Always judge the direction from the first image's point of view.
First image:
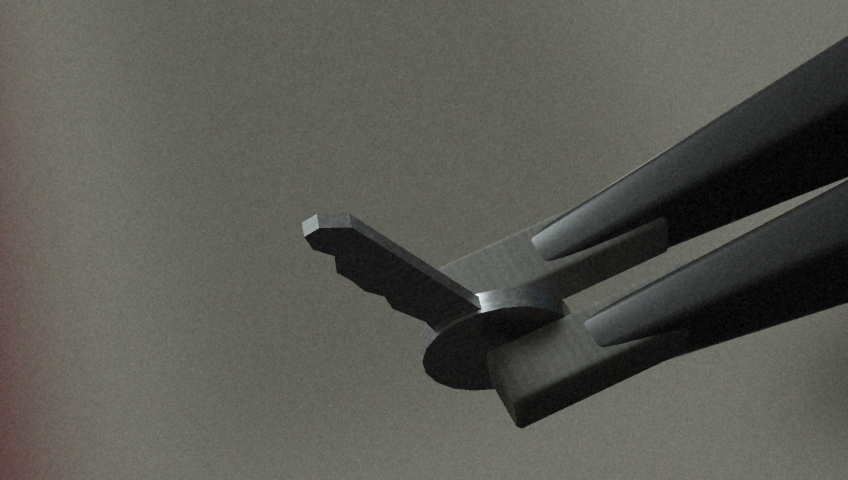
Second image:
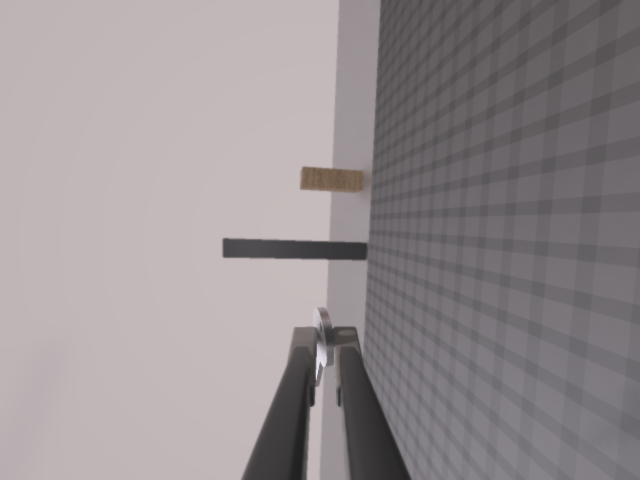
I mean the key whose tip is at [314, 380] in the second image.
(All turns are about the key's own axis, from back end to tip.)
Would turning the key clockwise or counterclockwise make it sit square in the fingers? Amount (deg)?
counterclockwise, 13°
